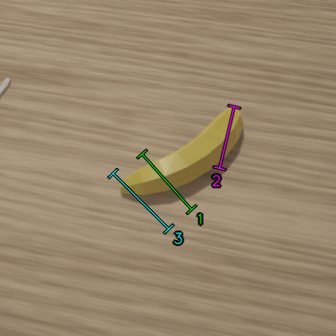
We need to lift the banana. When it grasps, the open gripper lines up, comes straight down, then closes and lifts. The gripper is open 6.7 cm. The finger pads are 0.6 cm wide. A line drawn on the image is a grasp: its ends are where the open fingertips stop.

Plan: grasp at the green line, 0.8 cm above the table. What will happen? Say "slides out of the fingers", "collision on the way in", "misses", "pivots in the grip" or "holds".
holds
